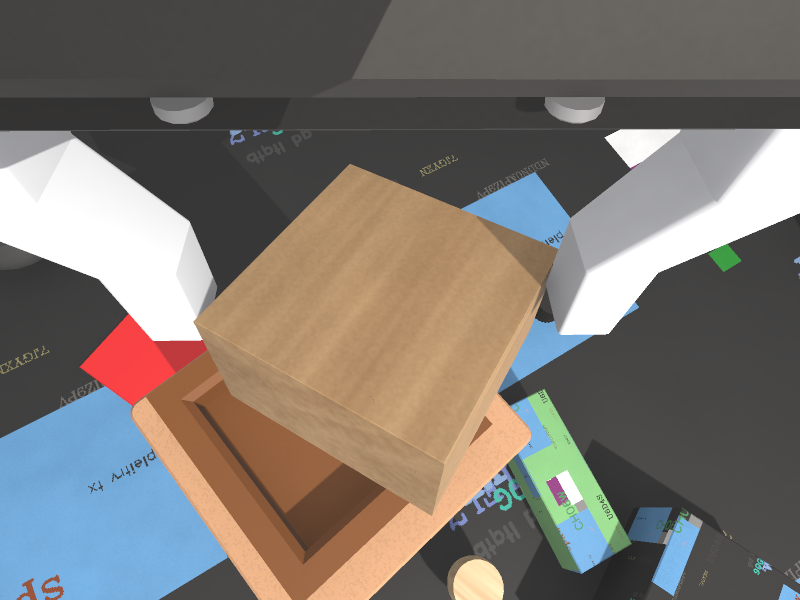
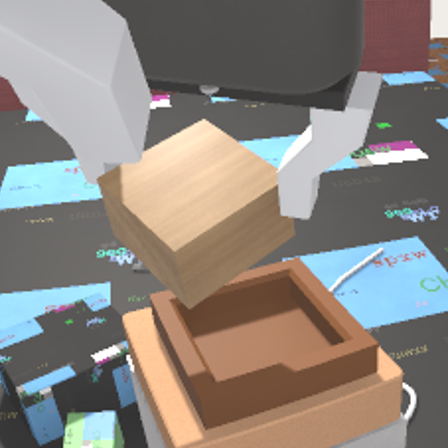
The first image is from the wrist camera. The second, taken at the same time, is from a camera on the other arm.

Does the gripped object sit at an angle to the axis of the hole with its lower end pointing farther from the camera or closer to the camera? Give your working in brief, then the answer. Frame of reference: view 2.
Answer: If it were straight, the gripped object would be seen about 60° from end-on
It's seen about 45° from end-on
Its upper end leans 60 - 45 = 15° closer to the camera, so its lower end points farther from the camera
Answer: Farther

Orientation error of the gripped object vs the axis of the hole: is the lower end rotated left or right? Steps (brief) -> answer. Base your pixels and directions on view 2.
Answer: Lower end at (202, 236)
20 mm back along its center line: (193, 193)
If it were straight, that would be at (197, 184)
The difference has a component of 3.8 px left
At about 2.98 px/mm, that's 3.8 / 2.98 = 1.3 mm
Its upper end leans asin(1.3 / 20) = 4° that way, so its lower end points right
Answer: Right

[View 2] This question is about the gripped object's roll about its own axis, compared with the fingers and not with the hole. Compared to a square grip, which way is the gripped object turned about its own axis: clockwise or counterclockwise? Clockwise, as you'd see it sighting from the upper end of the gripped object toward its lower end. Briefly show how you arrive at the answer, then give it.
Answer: Across its lower end, its midline runs from (149, 270) to (251, 203)
Square in the fingers, that would run from (178, 285) to (223, 192)
So it's rolled about 32° clockwise
Answer: Clockwise

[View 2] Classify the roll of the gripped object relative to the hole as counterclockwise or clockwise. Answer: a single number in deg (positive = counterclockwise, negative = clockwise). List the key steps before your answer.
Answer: Across its lower end, its midline runs from (149, 270) to (251, 203)
Matched to the hole, that would run from (140, 257) to (262, 214)
So it's rolled about 18° counterclockwise
Answer: 18
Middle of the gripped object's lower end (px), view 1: (387, 361)
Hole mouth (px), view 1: (321, 410)
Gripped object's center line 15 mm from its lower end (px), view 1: (387, 321)
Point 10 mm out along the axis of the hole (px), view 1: (318, 404)
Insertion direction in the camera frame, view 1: [-0.07, 0.36, 0.93]
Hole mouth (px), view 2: (256, 319)
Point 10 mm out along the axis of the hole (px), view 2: (254, 298)
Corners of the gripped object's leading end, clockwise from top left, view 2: (114, 235), (213, 175), (294, 235), (189, 309)
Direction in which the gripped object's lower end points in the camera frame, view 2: [0.00, 0.81, 0.58]
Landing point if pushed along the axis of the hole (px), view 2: (211, 319)
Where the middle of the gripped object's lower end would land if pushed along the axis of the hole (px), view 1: (381, 394)
